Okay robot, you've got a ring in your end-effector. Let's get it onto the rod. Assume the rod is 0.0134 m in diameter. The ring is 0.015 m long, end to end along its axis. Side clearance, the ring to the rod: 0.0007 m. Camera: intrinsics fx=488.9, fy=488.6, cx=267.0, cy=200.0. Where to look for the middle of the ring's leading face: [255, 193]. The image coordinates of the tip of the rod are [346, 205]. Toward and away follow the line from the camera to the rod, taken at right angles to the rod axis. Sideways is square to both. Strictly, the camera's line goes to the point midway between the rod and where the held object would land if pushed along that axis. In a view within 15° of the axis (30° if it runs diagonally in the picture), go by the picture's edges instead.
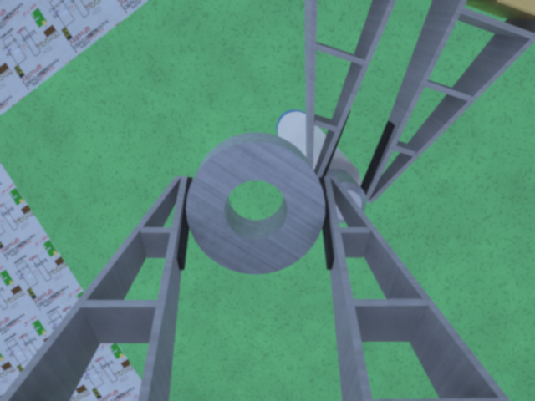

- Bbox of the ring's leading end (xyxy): [194, 132, 317, 250]
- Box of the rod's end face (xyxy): [331, 190, 361, 219]
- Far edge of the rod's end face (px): [351, 218]
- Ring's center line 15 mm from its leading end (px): [255, 210]
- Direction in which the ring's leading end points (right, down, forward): [-0.02, -0.28, 0.96]
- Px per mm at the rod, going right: 3.3

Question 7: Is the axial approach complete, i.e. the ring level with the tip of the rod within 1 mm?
No
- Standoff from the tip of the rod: 14 mm
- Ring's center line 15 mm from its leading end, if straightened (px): [259, 213]

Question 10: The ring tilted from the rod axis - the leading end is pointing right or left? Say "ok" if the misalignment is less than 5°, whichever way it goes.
ok

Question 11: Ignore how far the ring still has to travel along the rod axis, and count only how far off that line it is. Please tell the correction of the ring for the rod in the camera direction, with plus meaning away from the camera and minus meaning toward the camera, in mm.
+20 mm

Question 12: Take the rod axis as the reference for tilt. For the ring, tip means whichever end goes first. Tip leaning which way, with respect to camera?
Away from the camera.
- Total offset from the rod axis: 30 mm
